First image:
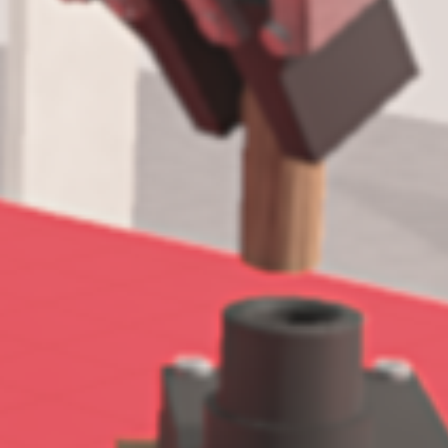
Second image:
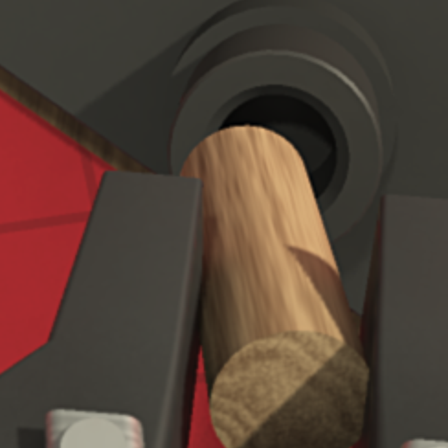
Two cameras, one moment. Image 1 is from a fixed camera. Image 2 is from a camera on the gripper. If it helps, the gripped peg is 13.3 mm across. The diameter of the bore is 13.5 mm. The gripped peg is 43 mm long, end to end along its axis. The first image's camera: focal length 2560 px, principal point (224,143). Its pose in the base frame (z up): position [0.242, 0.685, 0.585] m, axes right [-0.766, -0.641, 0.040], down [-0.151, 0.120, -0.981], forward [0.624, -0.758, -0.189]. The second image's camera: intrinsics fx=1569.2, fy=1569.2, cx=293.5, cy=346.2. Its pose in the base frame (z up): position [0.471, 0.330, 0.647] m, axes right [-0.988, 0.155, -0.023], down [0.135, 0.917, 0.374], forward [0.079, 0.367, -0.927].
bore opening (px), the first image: (293,311)
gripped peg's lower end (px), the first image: (279,257)
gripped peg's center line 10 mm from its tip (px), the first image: (282,199)
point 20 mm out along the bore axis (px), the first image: (298,188)
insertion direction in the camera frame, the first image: [-0.04, 0.98, 0.19]
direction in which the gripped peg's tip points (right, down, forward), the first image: [-0.03, 0.93, 0.38]
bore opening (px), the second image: (274,158)
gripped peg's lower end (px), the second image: (243,186)
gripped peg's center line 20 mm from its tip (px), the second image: (263,273)
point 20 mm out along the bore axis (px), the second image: (267,213)
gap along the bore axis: 8 mm
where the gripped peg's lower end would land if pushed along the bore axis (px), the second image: (247,165)
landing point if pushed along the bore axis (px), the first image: (277,308)
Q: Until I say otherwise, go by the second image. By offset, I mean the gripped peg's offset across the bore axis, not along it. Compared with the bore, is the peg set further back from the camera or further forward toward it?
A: Further back
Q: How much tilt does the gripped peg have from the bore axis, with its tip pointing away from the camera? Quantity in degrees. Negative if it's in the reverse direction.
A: -6
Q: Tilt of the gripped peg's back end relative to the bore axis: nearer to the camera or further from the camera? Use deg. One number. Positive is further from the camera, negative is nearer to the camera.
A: 6
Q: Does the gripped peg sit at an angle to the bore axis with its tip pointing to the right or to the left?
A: left
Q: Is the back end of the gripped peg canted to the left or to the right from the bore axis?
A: right
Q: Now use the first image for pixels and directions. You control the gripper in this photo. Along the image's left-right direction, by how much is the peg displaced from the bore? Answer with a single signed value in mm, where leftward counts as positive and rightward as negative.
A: +3 mm
